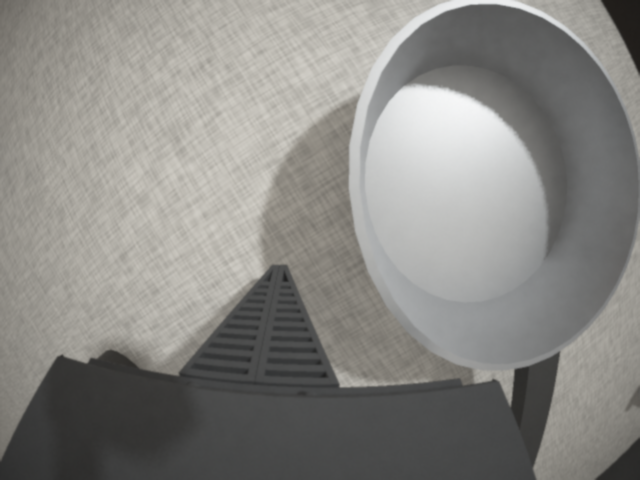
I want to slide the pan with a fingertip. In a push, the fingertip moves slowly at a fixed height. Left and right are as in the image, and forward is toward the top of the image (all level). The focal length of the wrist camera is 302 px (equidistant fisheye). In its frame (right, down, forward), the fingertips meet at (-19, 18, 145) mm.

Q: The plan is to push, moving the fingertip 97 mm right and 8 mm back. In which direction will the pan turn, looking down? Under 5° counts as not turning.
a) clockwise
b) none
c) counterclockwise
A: c

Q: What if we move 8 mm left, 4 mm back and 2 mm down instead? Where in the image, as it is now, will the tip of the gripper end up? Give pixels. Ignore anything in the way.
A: (264, 283)

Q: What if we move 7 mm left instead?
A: (265, 276)
